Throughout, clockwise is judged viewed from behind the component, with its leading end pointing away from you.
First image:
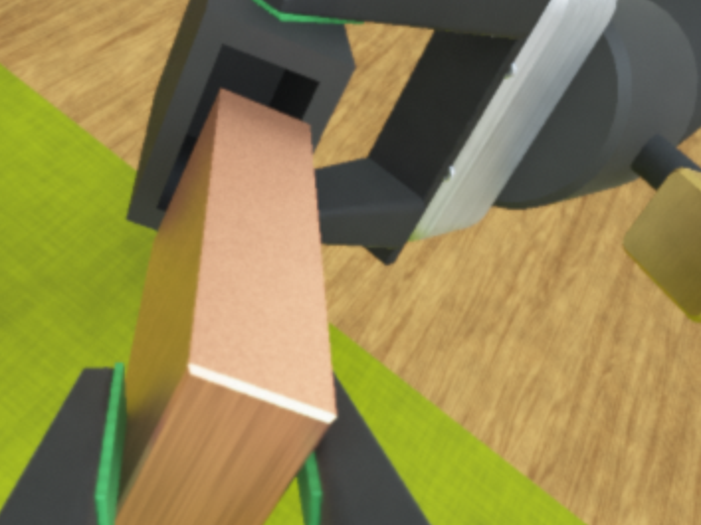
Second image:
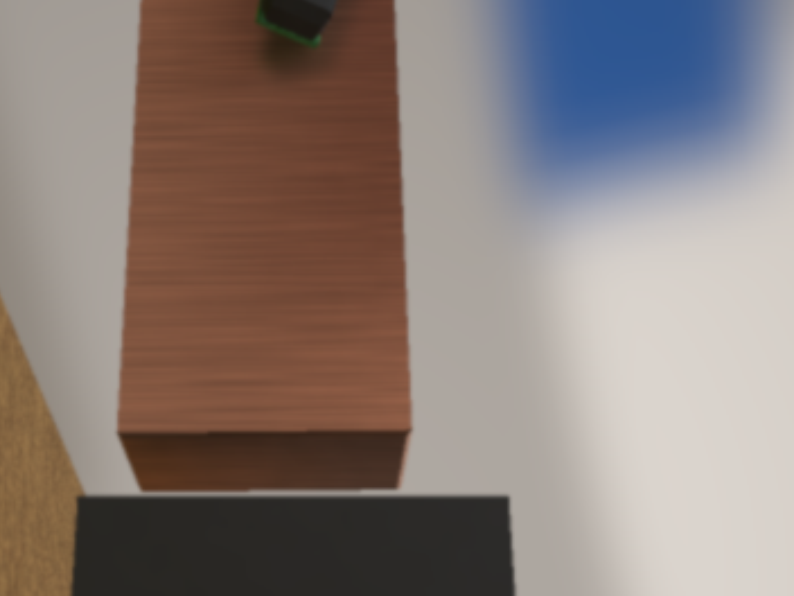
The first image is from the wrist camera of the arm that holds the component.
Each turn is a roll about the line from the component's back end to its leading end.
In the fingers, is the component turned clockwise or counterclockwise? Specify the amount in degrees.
23 degrees clockwise
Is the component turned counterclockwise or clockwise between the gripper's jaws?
Clockwise
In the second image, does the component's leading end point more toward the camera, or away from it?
Toward
